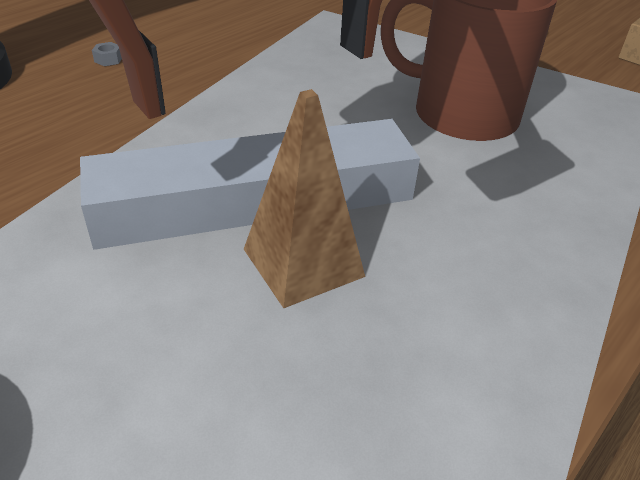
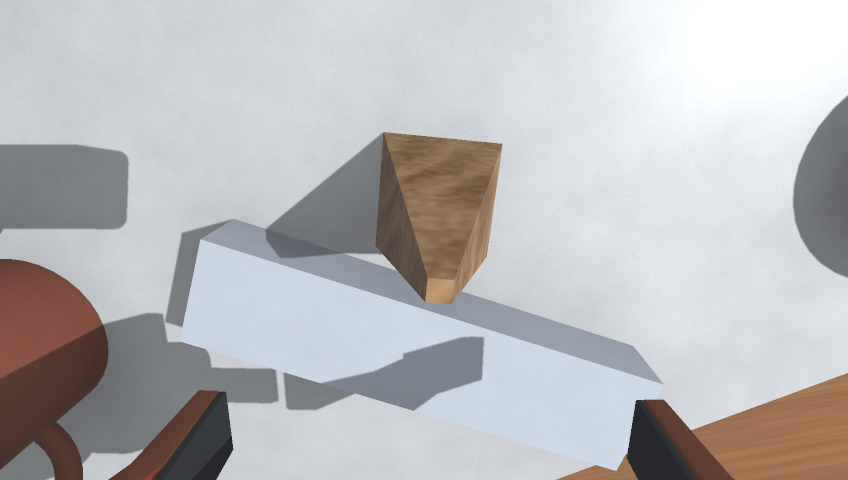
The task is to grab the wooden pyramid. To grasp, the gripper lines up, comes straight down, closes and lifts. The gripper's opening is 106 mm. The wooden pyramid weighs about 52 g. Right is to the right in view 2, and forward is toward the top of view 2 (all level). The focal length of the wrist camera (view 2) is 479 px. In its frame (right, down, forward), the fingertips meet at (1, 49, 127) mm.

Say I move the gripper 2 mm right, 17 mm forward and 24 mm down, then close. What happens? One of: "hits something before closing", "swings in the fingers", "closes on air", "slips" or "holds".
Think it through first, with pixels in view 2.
Open fingertips: (262, 321) and (613, 327)
Their height above the table: 64 mm
Way in: clear.
Between the pads: nothing. They close 6 mm to the side of it.
Answer: closes on air
